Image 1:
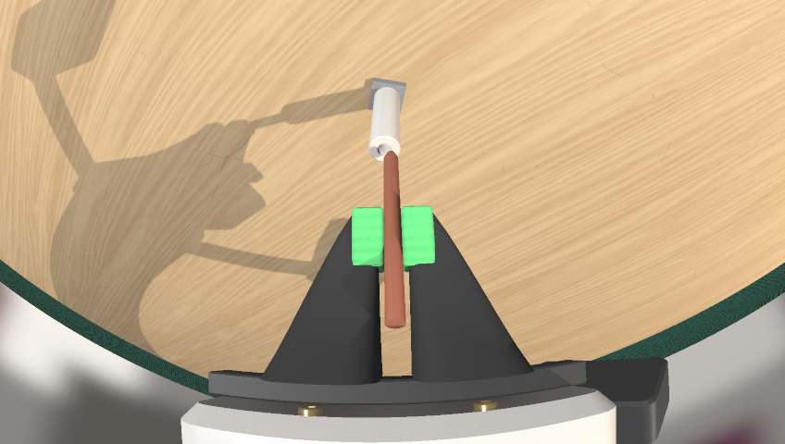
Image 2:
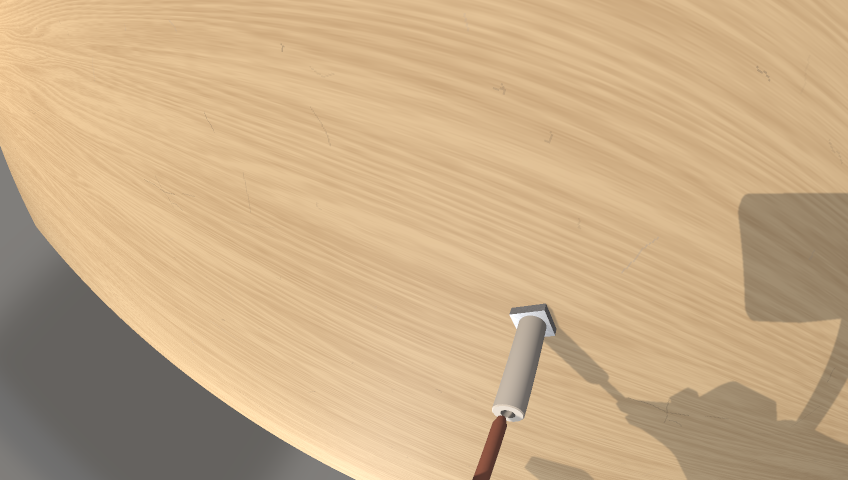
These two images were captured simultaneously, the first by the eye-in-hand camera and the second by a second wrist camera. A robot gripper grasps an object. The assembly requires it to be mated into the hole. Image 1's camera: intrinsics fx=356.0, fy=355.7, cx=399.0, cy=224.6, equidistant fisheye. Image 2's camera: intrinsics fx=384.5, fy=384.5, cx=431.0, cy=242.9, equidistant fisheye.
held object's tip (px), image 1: [390, 153]
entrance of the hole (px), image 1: [384, 149]
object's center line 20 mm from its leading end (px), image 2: [482, 474]
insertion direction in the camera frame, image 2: [0.36, -0.59, 0.72]
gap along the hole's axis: 2 mm
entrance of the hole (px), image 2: [507, 414]
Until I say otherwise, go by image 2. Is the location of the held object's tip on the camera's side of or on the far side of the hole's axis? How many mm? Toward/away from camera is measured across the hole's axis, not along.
camera's side, 2 mm
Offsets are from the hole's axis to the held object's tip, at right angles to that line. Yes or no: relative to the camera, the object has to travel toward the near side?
No
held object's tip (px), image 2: [502, 417]
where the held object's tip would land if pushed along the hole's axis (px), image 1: [390, 149]
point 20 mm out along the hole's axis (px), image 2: [489, 470]
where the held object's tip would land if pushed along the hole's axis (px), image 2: [504, 410]
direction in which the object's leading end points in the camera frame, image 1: [-0.03, -0.74, 0.67]
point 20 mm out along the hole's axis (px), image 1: [383, 188]
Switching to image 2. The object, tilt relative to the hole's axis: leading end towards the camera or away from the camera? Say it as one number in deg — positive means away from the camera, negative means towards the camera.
2
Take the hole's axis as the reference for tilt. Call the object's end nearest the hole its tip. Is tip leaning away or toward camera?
away
